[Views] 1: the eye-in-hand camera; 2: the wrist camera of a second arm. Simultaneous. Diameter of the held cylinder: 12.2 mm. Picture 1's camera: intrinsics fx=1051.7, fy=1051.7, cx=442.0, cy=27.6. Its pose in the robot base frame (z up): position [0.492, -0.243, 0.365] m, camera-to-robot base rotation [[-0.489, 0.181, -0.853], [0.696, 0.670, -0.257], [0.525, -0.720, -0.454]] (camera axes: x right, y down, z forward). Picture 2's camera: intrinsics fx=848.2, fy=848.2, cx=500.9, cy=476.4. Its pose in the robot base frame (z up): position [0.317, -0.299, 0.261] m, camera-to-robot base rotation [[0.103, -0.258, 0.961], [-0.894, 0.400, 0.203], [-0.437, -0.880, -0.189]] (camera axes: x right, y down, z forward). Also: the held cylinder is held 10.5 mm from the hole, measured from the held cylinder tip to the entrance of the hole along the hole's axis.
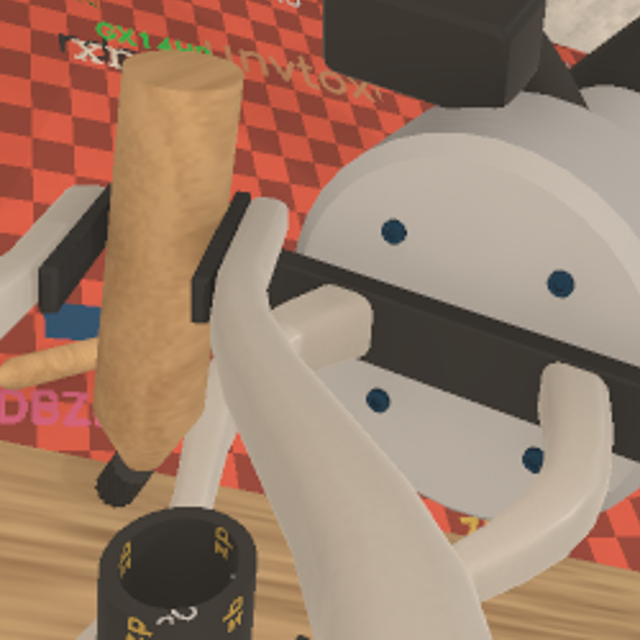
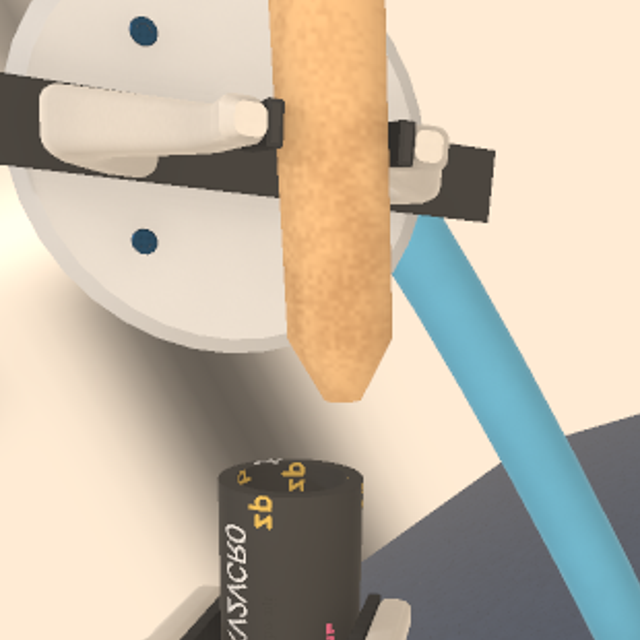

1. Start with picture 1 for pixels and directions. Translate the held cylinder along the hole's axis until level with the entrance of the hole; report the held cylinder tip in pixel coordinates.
[141, 534]

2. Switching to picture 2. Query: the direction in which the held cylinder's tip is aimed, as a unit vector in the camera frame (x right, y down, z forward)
[-0.01, 0.96, 0.28]

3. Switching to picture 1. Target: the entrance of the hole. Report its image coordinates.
[179, 561]

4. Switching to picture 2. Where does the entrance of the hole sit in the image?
[292, 476]

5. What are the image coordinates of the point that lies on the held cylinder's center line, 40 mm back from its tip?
[328, 29]

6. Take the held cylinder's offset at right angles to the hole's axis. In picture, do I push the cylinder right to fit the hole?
No

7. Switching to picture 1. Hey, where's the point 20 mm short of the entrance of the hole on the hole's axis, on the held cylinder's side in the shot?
[186, 409]

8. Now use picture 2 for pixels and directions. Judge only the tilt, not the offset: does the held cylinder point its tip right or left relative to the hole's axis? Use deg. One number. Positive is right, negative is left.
3

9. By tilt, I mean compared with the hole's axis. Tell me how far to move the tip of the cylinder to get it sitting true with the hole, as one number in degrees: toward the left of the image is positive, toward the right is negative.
3°

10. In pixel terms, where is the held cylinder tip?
[342, 399]

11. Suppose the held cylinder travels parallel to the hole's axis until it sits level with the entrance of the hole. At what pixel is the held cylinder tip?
[341, 482]

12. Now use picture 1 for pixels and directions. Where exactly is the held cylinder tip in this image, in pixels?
[143, 457]

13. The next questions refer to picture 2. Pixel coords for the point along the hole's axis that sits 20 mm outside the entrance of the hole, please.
[293, 314]

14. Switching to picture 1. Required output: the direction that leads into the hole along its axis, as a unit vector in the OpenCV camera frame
[-0.11, 0.96, 0.26]

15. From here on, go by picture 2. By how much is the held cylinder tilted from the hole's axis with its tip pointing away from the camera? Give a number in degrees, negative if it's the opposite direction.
0

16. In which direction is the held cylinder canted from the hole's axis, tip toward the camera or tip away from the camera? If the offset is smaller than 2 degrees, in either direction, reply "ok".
ok

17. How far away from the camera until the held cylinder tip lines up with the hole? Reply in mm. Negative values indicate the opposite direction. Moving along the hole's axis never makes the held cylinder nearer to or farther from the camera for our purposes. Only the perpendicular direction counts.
2.4

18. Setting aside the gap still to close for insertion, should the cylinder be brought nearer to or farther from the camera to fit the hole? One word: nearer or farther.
farther

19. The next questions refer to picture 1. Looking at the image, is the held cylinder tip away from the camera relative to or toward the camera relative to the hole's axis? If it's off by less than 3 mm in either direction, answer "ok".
Away
